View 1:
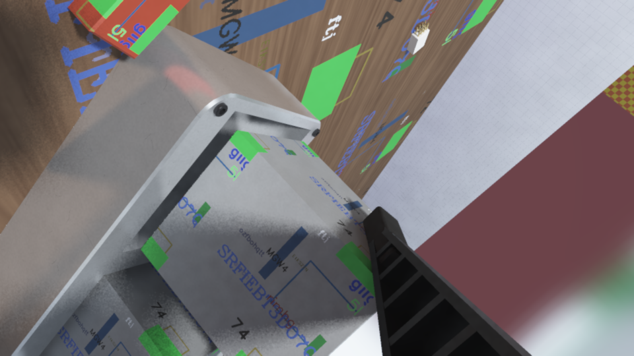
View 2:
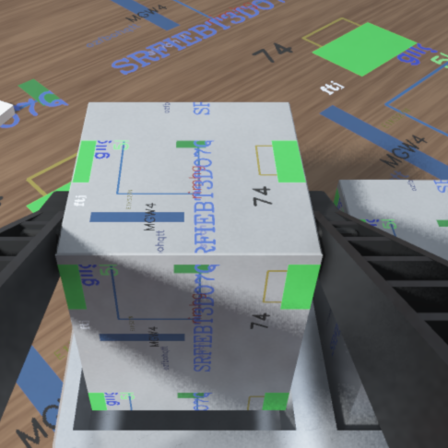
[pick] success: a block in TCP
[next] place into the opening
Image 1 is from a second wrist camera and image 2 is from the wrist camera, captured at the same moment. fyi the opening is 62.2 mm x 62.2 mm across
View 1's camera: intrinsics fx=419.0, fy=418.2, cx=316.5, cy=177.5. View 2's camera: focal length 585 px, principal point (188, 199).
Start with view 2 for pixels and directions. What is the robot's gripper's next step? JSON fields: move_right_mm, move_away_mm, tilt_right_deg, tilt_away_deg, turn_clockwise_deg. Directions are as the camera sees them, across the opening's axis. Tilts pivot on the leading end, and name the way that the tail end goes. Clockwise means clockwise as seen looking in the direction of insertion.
{"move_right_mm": -1.2, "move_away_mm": -0.9, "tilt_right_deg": 0, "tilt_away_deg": 0, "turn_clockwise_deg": 0}
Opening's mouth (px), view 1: (228, 183)
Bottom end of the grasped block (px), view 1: (231, 188)
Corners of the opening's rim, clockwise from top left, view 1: (235, 110), (310, 130), (225, 228), (121, 252)
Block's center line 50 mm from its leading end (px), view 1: (319, 287)
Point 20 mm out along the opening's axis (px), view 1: (262, 221)
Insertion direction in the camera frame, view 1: [-0.68, -0.70, 0.23]
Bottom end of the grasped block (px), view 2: (188, 328)
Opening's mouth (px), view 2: (185, 334)
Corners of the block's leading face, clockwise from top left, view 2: (111, 262), (266, 262), (285, 410), (92, 410)
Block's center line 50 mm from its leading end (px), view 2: (188, 217)
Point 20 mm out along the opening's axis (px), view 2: (184, 295)
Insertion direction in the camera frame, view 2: [0.00, 0.72, 0.69]
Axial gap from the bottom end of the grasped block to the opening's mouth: 1.7 mm
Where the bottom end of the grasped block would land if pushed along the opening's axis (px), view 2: (188, 331)
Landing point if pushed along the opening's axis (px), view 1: (228, 185)
